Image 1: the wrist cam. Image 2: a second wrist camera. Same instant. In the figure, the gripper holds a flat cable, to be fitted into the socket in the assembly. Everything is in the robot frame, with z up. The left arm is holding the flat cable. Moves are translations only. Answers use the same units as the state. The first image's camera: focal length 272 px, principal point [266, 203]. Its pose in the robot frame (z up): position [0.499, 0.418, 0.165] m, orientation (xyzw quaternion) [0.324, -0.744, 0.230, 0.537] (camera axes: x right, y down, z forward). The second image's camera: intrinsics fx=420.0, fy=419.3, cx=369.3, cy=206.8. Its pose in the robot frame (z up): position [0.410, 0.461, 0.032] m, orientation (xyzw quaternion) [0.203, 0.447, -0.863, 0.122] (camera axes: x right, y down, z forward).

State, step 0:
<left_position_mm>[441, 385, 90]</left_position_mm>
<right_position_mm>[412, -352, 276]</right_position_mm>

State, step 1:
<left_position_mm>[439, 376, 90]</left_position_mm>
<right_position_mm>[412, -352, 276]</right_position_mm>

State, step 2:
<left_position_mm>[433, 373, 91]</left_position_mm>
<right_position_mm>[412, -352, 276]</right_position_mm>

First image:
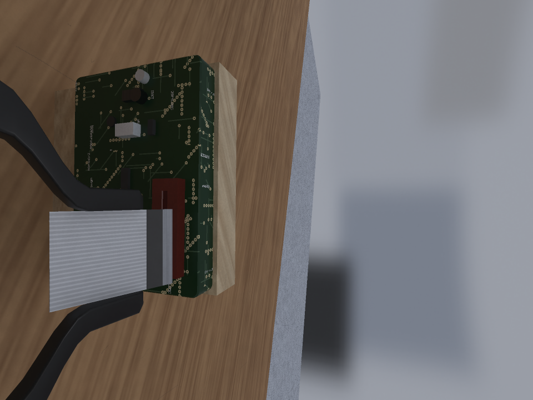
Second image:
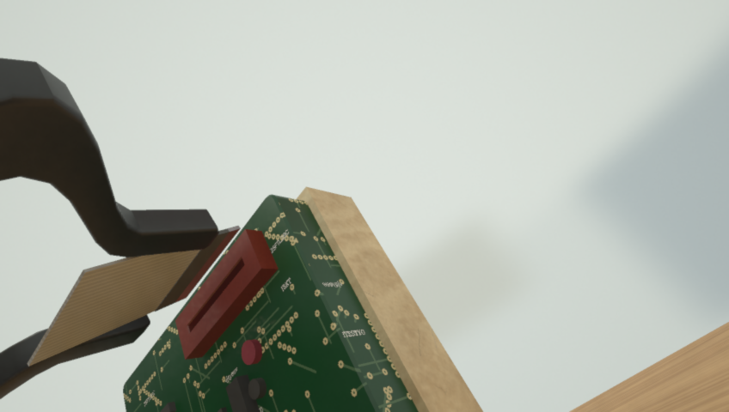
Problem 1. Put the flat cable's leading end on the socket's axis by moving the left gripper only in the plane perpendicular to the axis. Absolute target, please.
[438, 368, 85]
